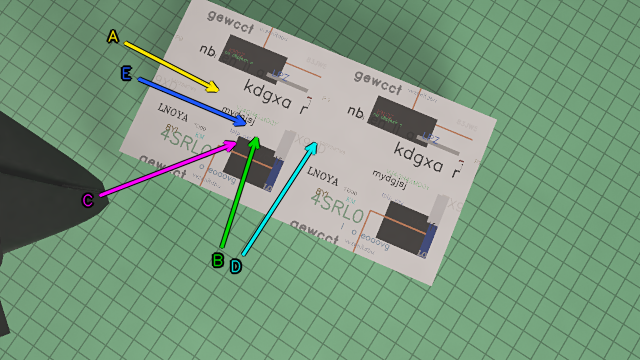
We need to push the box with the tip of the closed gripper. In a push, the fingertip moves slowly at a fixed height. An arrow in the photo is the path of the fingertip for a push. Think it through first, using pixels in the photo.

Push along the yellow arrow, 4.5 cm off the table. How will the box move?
Center of mass: (309, 145)
Path: (125, 43) to (216, 89)
The line of the push goes through the center of mass.
That leaves almost no lever to turn it.
Answer: It slides along with almost no turn.
